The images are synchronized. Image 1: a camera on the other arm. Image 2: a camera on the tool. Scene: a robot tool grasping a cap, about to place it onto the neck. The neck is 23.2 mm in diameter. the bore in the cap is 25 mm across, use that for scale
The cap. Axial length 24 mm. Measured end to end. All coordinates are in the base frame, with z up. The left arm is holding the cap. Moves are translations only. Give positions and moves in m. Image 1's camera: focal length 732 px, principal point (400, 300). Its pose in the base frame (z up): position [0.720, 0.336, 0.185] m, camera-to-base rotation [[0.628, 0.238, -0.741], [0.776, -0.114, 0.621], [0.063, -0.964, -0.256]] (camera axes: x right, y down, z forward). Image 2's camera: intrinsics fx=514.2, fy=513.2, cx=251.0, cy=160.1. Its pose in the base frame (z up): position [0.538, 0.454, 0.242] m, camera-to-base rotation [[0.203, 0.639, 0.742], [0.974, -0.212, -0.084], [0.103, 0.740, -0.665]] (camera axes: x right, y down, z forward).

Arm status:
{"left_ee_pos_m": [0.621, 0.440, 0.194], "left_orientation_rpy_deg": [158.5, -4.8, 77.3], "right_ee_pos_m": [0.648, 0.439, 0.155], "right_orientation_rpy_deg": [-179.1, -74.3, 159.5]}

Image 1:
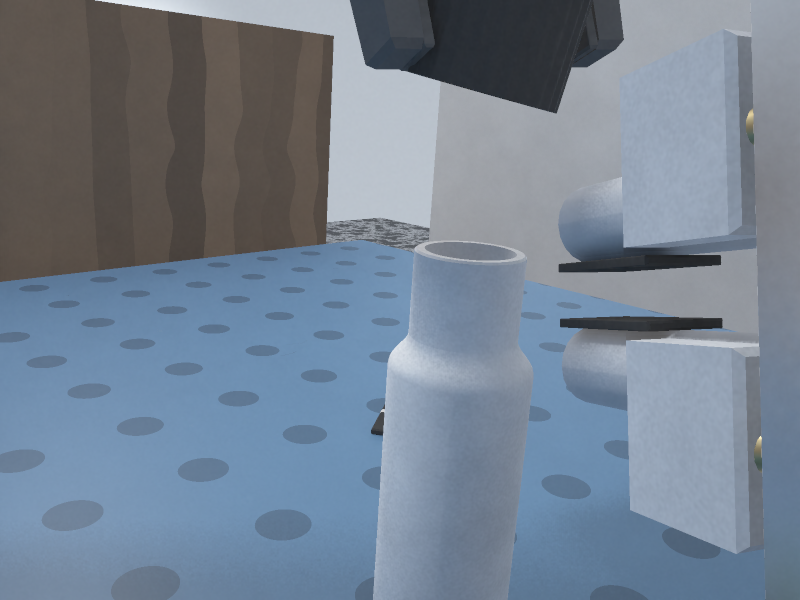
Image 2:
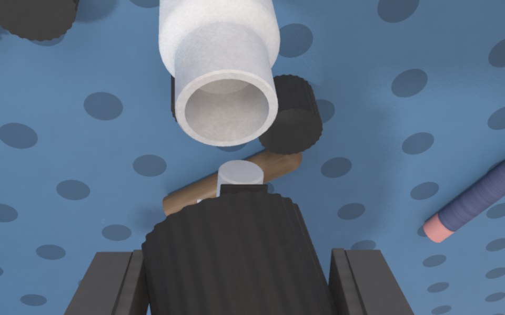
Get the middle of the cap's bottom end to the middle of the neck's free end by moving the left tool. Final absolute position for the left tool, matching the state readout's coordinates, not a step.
[0.619, 0.444, 0.163]
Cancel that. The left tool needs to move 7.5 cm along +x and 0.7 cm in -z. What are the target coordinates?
[0.696, 0.440, 0.187]
